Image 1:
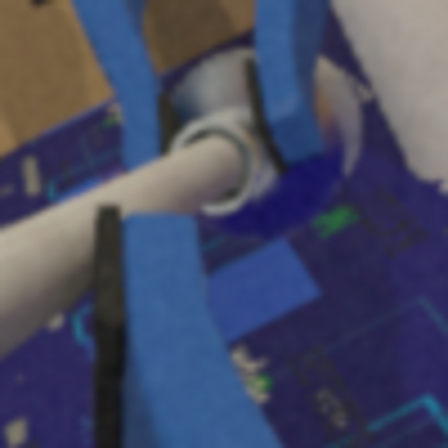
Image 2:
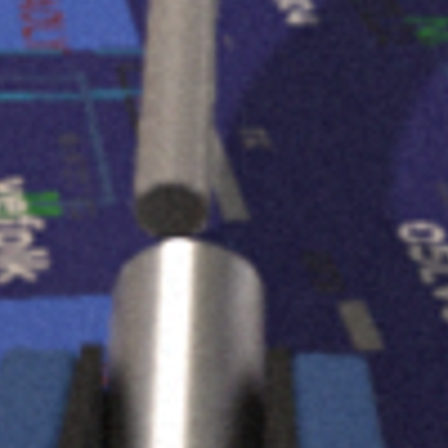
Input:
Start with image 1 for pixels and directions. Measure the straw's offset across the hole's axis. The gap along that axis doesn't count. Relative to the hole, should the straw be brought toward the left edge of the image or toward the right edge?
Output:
It should be brought toward the left edge.
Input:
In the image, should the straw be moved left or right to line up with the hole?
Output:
Left
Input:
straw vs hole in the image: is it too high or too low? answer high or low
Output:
high
